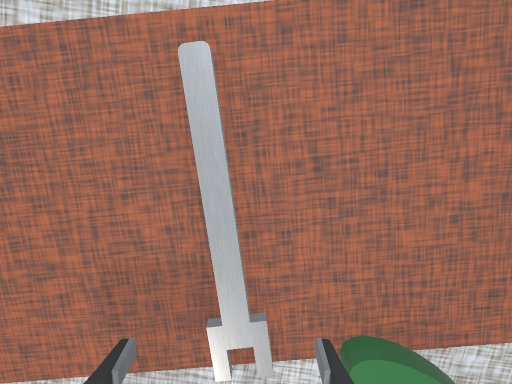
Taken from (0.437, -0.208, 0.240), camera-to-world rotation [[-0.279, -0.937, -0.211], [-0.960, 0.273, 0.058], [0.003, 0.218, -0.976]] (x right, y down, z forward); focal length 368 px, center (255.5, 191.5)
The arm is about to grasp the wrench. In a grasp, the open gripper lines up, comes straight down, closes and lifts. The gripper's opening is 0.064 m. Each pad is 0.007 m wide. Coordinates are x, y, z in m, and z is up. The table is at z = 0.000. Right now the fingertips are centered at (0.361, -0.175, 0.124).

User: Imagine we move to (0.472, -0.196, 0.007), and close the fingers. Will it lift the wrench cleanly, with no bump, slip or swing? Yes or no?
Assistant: No

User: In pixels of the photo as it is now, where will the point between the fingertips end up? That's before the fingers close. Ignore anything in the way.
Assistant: (220, 57)

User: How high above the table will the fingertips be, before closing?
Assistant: 0.007 m

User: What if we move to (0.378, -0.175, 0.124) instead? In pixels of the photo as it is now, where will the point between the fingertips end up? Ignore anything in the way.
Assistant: (211, 303)
